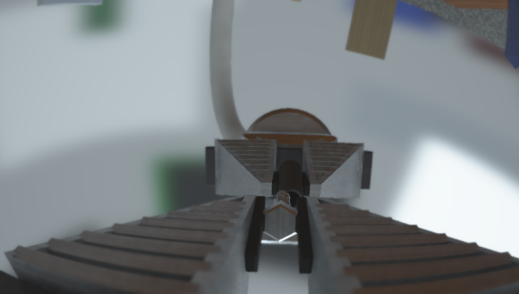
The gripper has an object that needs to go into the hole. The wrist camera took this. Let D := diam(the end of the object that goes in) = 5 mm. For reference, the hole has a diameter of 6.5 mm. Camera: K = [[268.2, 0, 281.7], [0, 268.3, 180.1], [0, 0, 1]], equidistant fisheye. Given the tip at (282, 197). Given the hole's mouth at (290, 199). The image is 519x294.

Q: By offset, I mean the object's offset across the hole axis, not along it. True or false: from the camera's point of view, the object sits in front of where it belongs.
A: True

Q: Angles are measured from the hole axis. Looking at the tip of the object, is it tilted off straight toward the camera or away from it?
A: Away

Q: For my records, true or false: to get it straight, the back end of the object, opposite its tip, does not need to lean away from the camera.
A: False
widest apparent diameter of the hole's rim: 19 px
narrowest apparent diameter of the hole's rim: 16 px
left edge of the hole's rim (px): (281, 199)
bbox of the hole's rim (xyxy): [281, 191, 300, 207]
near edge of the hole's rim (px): (291, 191)
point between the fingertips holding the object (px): (280, 203)
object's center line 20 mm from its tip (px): (281, 211)
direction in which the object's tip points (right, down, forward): [0.02, -0.13, 0.99]
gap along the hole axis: 1 mm
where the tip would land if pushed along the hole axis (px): (282, 195)
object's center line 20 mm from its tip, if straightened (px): (281, 236)
